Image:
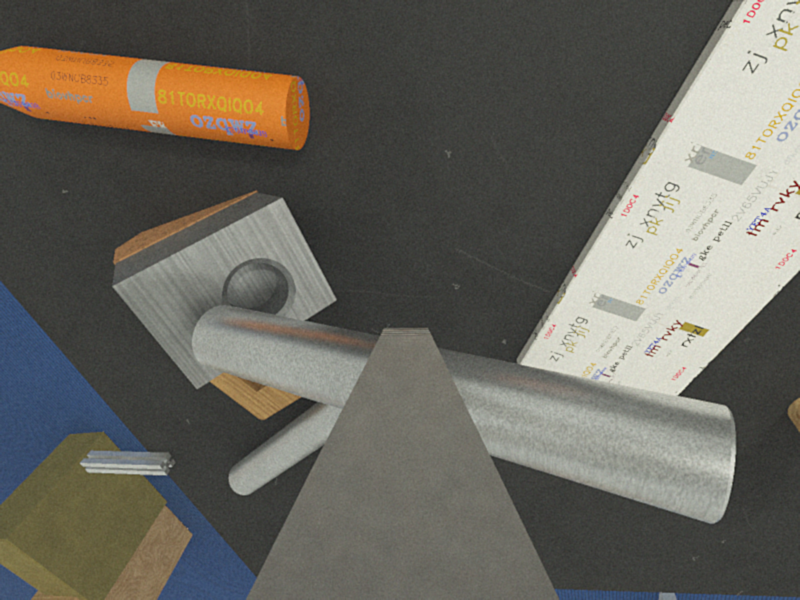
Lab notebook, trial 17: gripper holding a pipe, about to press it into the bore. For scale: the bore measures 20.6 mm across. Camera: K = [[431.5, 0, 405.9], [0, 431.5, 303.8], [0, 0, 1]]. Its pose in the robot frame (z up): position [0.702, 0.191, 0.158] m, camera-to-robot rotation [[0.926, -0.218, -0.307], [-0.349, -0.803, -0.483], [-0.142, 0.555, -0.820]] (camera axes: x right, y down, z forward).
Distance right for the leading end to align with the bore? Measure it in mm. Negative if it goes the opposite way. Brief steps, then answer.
Leading end at (221, 336), bore at (260, 293)
Gap along the axis ≈ 7.2 mm
Pushed straight in, it lands at (217, 329)
Its miss has a component of 47.3 px left
Scale that way ≈ 3.14 px/mm
Offset = 47.3 / 3.14 = 15.1 mm
=> +15.1

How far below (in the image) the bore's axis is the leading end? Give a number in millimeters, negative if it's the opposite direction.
+10.3

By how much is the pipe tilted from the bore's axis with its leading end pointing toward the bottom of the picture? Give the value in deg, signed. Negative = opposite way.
+1

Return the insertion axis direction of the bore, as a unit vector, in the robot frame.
[-0.68, 0.00, -0.74]

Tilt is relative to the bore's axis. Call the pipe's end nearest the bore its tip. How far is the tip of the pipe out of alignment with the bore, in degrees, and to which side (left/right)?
30 degrees, left

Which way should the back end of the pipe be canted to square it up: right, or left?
It should be canted left.

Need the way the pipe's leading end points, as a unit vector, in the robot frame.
[-0.92, 0.19, -0.33]
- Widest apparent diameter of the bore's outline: 62 px
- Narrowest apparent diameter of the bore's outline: 58 px
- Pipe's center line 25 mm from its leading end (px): (279, 351)
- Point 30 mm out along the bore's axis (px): (286, 318)
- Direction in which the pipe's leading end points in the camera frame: [-0.87, -0.14, 0.47]
